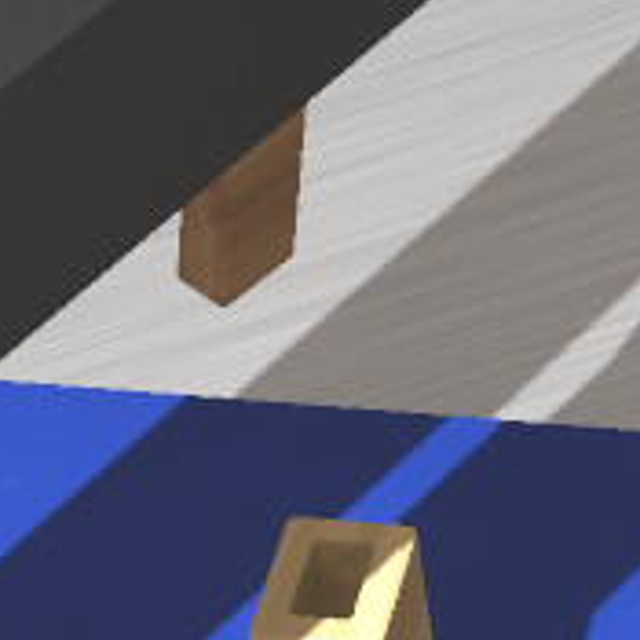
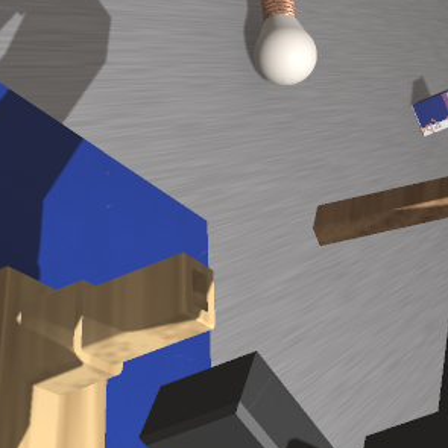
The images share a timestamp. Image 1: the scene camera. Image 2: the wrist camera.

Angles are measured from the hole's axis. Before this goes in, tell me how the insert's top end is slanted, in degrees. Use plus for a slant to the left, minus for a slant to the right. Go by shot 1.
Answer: -10°
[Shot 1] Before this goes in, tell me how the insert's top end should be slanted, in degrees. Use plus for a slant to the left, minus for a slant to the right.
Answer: +10°
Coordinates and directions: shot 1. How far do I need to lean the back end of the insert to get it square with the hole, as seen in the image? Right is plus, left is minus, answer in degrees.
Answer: -10°
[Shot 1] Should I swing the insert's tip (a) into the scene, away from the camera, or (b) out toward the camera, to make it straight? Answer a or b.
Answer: b
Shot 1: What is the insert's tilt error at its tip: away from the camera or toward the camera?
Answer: The tip is off by 6° away from the camera.
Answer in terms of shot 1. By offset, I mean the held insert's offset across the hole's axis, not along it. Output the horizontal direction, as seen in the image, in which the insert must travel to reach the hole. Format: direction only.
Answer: right
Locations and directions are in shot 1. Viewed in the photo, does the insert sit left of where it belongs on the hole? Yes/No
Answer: Yes
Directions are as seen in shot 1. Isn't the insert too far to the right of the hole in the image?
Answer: No
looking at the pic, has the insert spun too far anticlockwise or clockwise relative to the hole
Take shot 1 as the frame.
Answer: clockwise
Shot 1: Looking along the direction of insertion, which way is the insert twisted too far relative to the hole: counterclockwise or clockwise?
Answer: clockwise
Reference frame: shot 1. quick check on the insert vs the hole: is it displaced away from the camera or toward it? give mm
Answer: away from the camera, 2.8 mm
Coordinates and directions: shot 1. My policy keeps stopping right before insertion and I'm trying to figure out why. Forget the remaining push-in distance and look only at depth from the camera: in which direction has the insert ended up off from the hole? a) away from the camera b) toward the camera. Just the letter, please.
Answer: a
